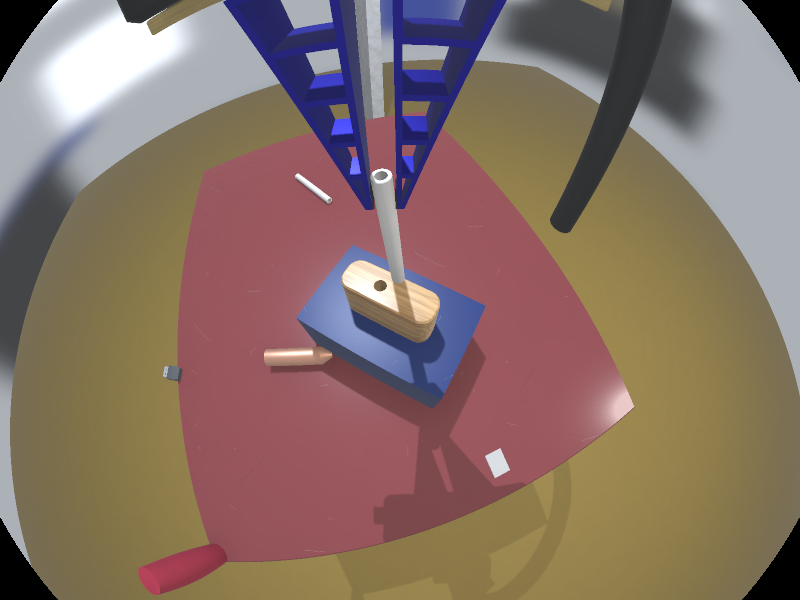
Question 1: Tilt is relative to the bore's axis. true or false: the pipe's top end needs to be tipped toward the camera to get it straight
false
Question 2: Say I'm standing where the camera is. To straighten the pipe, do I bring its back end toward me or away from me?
Away
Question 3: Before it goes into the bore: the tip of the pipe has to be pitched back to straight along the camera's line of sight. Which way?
Toward the lens
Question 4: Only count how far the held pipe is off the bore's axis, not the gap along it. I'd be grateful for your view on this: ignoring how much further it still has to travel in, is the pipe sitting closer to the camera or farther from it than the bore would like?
farther
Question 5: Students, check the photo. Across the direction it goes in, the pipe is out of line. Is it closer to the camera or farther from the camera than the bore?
Farther
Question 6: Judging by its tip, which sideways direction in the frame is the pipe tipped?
Right
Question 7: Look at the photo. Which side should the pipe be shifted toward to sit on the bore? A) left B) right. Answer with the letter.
A
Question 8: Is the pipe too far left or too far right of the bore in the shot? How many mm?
Right, 13.7 mm
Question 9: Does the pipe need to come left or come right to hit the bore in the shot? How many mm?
Left, 13.7 mm
